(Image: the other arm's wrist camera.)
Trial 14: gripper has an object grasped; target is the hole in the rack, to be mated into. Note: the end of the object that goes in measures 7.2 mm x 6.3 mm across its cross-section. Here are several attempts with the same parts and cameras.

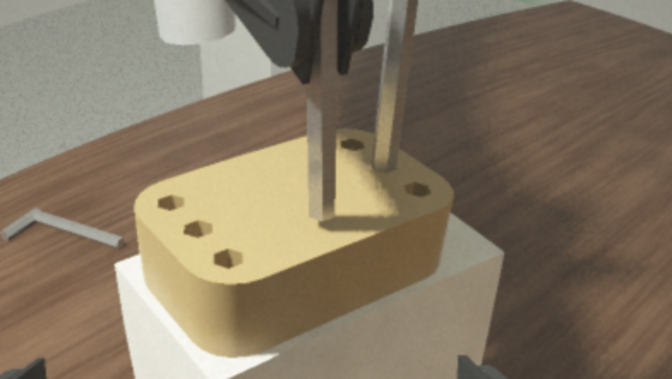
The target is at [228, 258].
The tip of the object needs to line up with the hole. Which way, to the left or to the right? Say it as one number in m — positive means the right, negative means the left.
-0.0214
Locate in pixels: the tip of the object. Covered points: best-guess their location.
[321, 213]

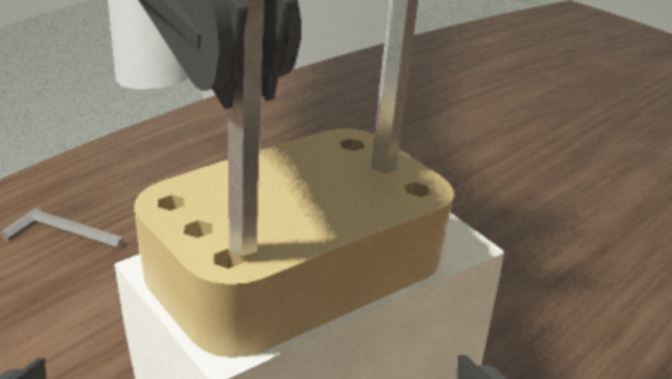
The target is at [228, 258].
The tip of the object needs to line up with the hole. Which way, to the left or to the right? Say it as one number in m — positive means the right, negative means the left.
-0.0035
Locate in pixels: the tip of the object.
[243, 247]
